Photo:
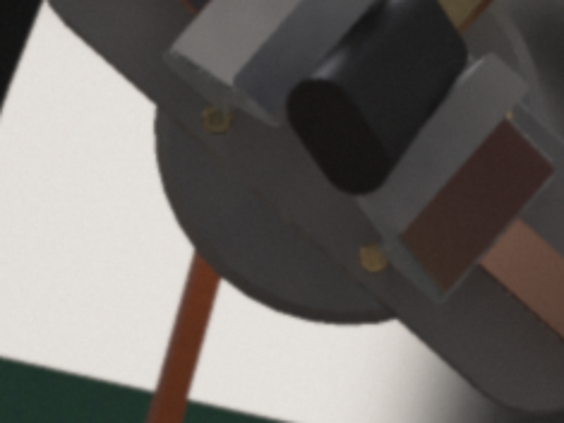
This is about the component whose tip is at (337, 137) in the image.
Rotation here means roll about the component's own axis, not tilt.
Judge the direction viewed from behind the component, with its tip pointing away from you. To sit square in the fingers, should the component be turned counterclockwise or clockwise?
clockwise

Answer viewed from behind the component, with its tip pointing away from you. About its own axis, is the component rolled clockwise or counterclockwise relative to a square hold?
counterclockwise
